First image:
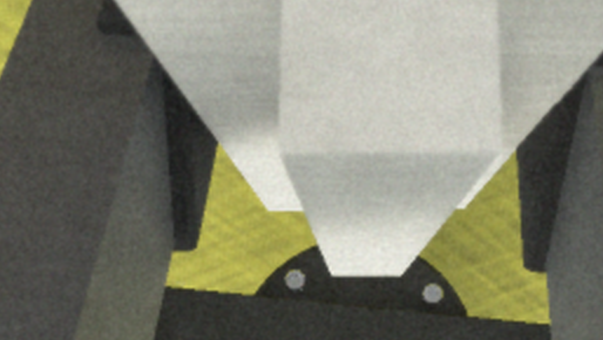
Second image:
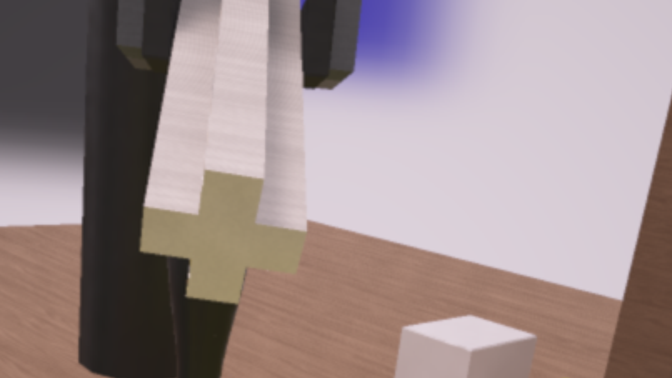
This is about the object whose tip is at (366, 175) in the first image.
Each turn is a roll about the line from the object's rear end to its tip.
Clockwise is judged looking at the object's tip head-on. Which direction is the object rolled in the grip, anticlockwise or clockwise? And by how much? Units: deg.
clockwise, 4 deg

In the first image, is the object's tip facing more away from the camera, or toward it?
away
